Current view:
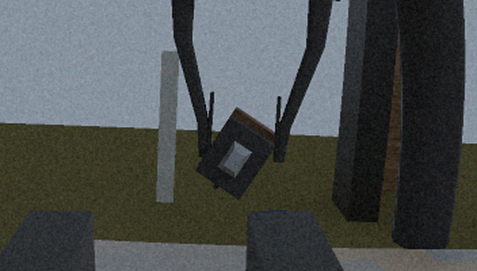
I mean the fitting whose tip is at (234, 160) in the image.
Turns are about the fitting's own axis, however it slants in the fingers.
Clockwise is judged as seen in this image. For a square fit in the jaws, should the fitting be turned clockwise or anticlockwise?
Anticlockwise
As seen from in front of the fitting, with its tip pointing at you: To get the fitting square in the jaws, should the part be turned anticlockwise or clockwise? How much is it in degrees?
Anticlockwise, 29.8 degrees
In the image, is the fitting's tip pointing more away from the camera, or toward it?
Toward
